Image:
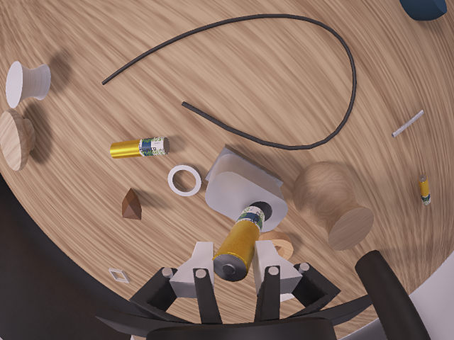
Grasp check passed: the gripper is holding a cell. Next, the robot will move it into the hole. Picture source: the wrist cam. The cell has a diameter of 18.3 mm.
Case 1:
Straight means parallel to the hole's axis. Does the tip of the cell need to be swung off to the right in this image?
No.

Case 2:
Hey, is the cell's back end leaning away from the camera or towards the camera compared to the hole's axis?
Towards

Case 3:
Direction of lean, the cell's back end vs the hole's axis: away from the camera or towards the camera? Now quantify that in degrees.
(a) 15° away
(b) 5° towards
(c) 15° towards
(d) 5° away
c

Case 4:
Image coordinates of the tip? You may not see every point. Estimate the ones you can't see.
(252, 217)

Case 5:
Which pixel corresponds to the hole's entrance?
(259, 212)

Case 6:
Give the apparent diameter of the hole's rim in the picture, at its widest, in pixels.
26

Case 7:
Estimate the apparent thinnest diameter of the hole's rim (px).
21

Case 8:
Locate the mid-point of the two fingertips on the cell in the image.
(233, 252)

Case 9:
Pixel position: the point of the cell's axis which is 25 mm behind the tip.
(246, 231)

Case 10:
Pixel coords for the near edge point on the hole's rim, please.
(257, 201)

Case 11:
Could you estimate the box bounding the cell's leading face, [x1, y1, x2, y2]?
[241, 206, 264, 227]

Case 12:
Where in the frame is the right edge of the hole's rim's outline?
(272, 210)

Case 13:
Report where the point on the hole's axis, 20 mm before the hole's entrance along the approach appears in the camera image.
(262, 228)

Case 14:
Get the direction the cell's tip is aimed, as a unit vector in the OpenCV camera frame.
[0.29, -0.15, 0.94]

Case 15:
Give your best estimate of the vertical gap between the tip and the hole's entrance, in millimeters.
5.8

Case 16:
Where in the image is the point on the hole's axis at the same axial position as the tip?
(260, 216)

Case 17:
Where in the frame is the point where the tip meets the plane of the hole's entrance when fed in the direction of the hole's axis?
(252, 212)

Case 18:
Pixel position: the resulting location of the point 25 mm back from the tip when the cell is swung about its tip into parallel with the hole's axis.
(255, 238)

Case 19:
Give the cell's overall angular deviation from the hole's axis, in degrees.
20
